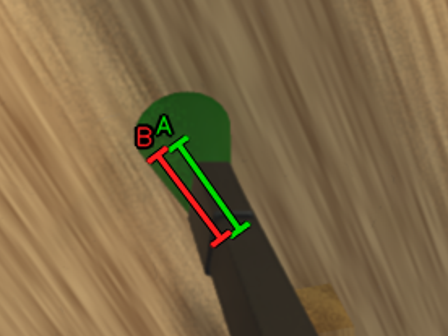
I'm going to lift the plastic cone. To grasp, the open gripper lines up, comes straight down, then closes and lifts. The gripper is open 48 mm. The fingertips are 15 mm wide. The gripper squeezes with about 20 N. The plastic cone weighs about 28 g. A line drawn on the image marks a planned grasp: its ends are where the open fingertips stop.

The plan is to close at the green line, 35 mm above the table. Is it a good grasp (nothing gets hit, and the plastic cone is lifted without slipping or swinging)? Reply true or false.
true
